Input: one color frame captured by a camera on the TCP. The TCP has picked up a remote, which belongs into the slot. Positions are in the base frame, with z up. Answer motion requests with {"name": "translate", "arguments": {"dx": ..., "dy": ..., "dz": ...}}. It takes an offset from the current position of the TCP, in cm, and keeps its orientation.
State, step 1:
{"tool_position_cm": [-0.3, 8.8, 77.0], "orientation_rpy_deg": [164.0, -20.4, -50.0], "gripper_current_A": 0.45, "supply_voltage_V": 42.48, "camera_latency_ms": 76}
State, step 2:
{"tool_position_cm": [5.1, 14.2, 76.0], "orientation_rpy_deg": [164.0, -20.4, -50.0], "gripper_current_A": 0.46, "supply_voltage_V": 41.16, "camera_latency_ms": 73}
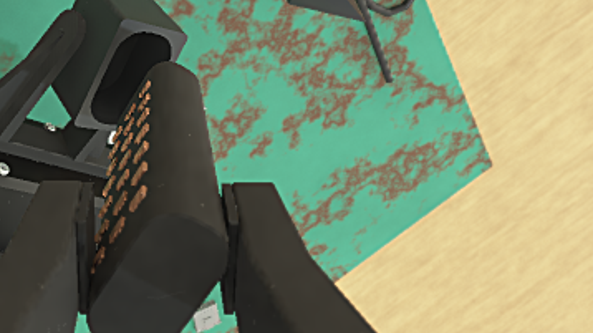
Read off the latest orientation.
[164.0, -20.4, -50.0]

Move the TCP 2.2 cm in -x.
{"name": "translate", "arguments": {"dx": -2.2, "dy": 0.0, "dz": 0.0}}

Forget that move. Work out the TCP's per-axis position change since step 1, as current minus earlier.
[5.4, 5.4, -1.0]
